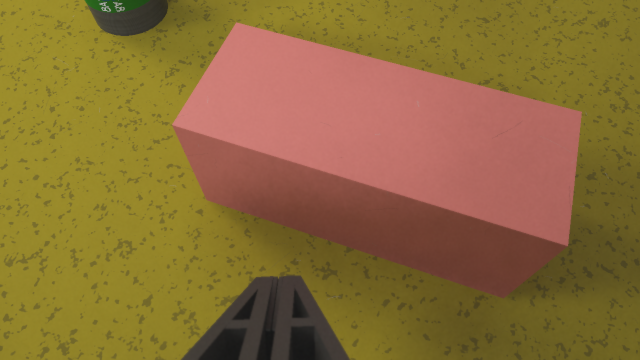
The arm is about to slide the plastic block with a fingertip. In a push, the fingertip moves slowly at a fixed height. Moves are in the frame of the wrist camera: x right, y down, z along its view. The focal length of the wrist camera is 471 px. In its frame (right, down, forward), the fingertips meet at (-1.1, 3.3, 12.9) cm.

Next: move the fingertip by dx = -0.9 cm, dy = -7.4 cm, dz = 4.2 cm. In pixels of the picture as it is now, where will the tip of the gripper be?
(263, 67)

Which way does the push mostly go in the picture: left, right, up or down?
up

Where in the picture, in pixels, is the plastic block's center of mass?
(370, 161)

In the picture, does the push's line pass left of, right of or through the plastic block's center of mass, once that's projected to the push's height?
Left of it

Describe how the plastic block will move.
It slides, and turns clockwise by about 30° (seen from above).
